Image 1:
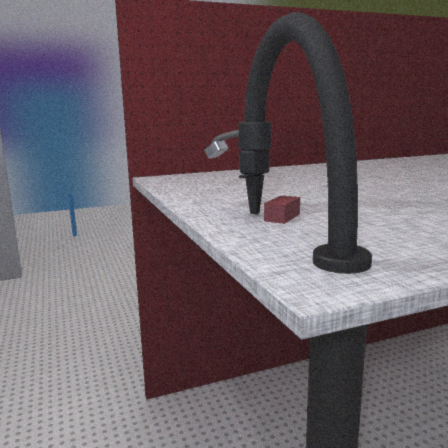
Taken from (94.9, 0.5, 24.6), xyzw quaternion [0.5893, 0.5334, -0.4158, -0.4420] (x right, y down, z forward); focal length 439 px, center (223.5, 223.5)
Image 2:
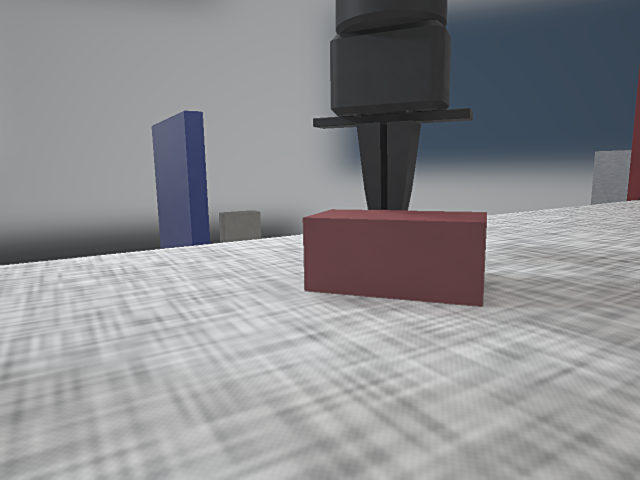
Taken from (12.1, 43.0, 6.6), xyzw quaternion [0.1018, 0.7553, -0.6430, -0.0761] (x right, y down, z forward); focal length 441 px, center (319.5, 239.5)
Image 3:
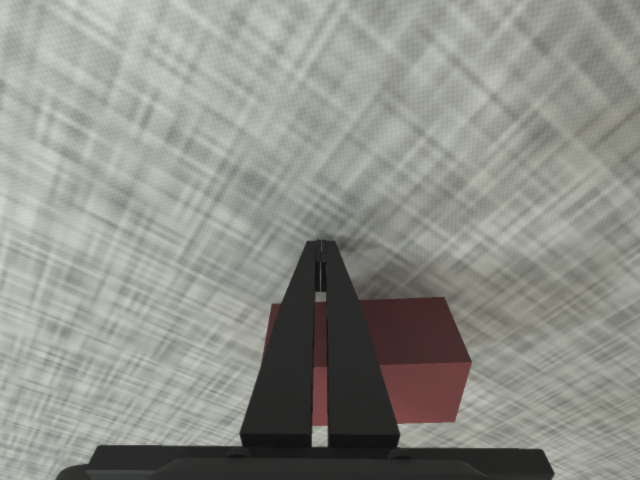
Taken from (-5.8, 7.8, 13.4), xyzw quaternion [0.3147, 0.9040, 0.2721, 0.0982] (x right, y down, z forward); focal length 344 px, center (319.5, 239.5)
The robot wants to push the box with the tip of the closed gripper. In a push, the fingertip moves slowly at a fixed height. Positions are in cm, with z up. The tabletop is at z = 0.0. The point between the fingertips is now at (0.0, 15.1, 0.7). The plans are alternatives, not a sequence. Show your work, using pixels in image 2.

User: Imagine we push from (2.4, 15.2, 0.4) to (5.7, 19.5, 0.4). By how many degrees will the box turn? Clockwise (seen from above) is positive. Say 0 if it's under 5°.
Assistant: Center of mass: (396, 251)
Path: (356, 259) to (325, 278)
Looking along the push, its line passes 3.8 cm right of the center of mass.
Pushing on the right turns it counterclockwise.
Answer: -42

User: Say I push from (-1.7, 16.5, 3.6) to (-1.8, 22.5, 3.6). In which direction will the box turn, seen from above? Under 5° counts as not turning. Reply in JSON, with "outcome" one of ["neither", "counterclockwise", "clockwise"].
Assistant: Center of mass: (396, 251)
Path: (421, 213) to (476, 223)
Looking along the push, its line passes 3.8 cm left of the center of mass.
Pushing on the left turns it clockwise.
Answer: {"outcome": "clockwise"}

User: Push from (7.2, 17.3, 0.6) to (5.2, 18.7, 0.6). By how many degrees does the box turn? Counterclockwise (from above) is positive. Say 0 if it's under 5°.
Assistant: Center of mass: (396, 251)
Path: (293, 269) to (331, 272)
The line of the push goes through the center of mass.
That leaves almost no lever to turn it.
Answer: 0

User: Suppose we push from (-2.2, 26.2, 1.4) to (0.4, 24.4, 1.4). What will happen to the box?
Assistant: Center of mass: (396, 251)
Path: (528, 278) to (456, 274)
Looking along the push, its line passes 1.9 cm left of the center of mass.
Pushing on the left turns it clockwise.
Answer: It slides, and turns clockwise by about 10° (seen from above).

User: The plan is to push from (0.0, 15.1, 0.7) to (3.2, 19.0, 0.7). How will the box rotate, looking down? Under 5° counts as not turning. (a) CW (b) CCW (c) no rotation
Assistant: Center of mass: (396, 251)
Path: (388, 253) to (365, 269)
Looking along the push, its line passes 2.1 cm right of the center of mass.
Pushing on the right turns it counterclockwise.
Answer: b
